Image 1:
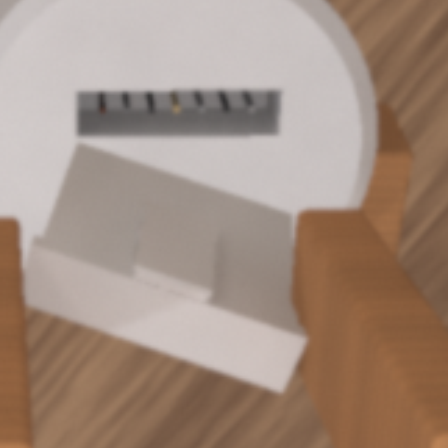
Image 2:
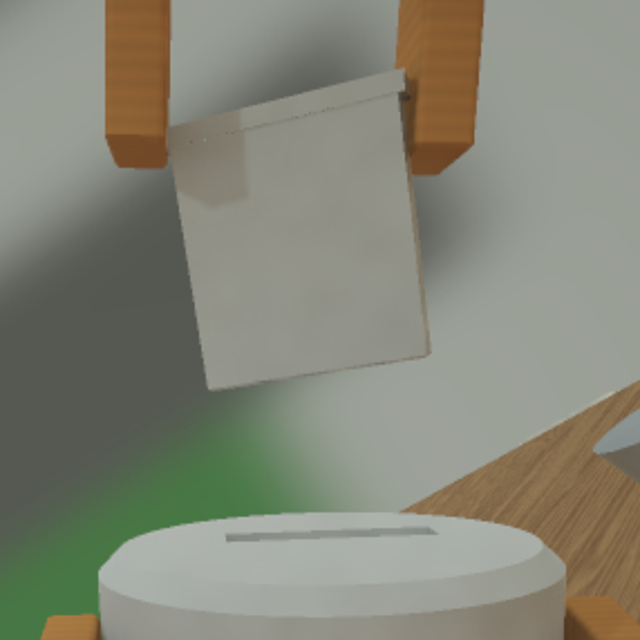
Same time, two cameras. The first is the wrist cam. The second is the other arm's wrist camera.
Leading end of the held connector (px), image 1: [175, 198]
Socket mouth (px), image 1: [177, 113]
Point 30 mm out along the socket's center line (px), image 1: [200, 207]
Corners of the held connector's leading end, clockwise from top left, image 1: [77, 140], [291, 212], [272, 255], [62, 184]
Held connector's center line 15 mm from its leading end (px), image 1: [166, 257]
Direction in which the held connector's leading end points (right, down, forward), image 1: [0.19, -0.41, 0.89]
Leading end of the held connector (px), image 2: [318, 373]
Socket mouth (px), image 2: [329, 534]
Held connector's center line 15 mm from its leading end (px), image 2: [299, 231]
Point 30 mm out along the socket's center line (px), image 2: [327, 267]
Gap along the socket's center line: 18.5 mm
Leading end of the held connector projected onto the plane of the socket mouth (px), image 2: [320, 539]
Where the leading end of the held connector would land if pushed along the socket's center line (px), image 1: [164, 141]
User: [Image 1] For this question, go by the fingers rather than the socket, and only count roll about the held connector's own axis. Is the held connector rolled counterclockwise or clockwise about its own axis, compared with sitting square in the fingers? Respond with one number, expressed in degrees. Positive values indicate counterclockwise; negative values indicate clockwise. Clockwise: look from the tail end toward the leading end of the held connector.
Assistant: -17
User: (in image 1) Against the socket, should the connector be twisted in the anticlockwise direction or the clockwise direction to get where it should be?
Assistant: anticlockwise
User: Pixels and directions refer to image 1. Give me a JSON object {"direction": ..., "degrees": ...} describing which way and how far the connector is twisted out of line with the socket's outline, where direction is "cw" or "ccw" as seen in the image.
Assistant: {"direction": "cw", "degrees": 18}
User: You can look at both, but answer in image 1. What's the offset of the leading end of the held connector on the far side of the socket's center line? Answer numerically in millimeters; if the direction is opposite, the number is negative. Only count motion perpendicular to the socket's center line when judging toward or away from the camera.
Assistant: 3.2
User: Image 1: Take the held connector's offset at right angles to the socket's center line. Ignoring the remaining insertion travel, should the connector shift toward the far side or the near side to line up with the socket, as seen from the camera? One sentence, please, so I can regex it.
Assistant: It should shift toward the near side.
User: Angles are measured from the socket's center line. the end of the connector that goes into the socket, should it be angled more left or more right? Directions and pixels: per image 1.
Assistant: left
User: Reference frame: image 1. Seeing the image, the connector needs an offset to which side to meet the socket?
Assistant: The right
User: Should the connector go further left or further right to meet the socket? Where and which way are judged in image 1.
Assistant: right
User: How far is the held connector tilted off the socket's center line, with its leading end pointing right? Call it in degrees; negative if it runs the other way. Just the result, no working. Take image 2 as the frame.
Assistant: 7
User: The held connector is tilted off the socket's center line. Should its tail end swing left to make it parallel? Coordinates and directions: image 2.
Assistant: No
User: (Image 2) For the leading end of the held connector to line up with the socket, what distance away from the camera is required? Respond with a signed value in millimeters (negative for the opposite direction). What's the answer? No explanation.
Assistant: 3.8
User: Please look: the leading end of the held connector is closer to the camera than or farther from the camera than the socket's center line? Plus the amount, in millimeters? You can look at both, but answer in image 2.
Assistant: 3.8 mm closer
